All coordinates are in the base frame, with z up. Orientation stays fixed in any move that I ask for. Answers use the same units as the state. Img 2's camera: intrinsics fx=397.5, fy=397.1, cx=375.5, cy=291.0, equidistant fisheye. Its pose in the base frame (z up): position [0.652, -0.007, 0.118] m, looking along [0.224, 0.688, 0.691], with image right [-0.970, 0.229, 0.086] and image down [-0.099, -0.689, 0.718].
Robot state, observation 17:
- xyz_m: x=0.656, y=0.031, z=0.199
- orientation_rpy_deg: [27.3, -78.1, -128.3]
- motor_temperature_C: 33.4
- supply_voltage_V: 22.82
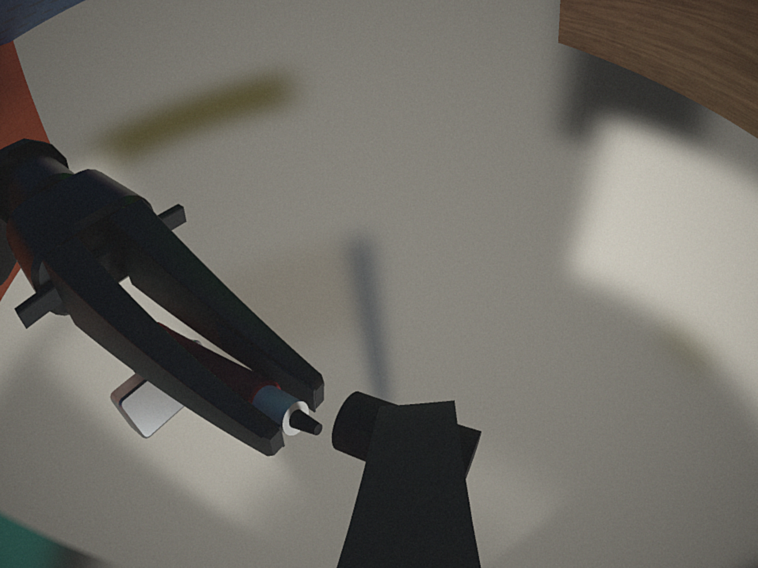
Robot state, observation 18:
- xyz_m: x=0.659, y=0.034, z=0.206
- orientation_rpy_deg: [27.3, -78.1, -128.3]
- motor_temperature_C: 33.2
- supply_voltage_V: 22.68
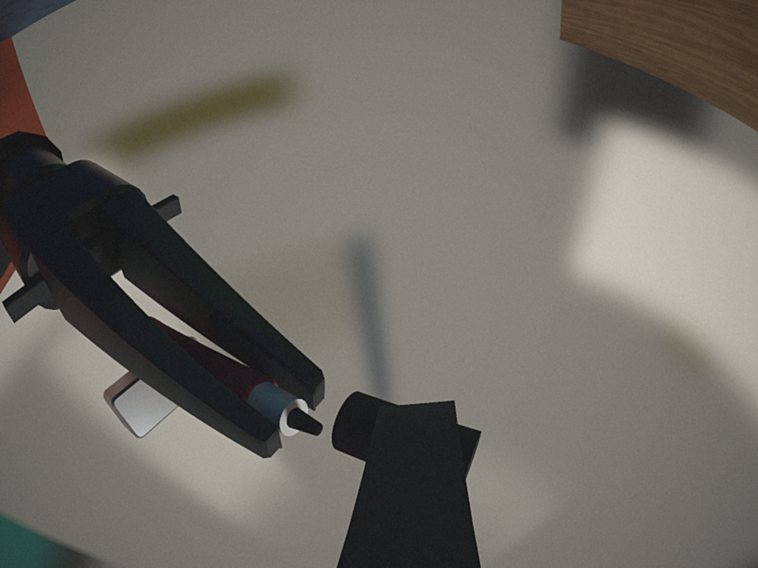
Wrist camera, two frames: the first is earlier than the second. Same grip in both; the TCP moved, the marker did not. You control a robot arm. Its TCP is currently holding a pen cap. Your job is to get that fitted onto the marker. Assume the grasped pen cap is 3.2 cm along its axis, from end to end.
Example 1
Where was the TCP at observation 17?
x=0.656, y=0.031, z=0.199
